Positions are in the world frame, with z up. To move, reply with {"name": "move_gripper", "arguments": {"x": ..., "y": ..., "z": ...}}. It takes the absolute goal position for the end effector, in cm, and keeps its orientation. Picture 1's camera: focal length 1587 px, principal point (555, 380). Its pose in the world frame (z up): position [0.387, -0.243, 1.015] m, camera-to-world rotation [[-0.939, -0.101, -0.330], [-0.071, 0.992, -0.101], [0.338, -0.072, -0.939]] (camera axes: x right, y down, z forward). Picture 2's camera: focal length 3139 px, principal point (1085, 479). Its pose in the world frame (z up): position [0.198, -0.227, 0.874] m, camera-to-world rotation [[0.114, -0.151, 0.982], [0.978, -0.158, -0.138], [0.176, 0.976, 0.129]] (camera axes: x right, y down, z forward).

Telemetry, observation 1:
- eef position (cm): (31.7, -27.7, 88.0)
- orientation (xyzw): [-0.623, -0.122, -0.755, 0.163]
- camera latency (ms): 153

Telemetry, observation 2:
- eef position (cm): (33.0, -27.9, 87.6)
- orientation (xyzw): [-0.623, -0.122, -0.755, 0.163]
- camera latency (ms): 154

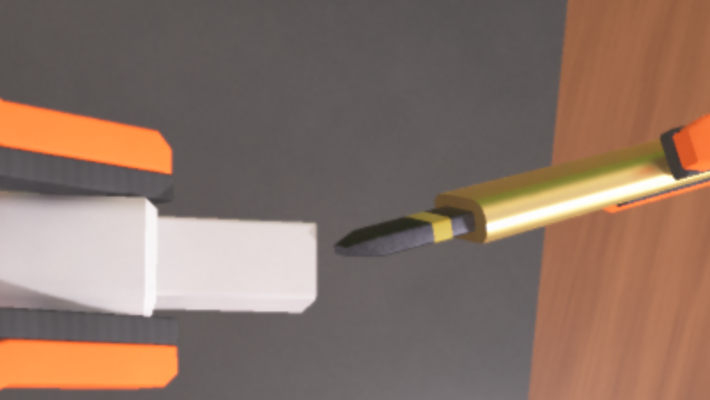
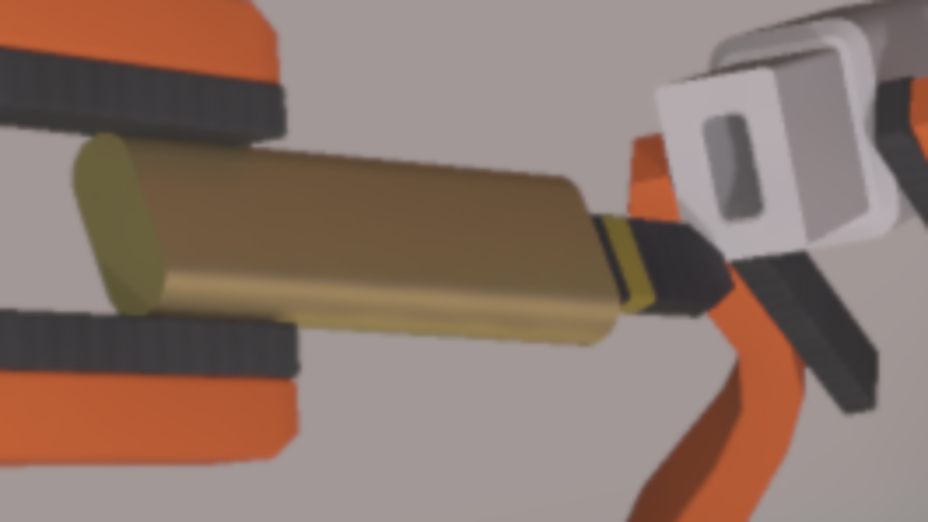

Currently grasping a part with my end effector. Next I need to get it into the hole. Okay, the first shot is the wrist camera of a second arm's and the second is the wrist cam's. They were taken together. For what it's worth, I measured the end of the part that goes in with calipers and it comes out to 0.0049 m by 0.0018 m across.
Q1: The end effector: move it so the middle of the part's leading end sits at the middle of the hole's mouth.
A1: {"name": "move_gripper", "arguments": {"x": 33.2, "y": -27.8, "z": 87.1}}
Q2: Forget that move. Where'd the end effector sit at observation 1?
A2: (31.7, -27.7, 88.0)
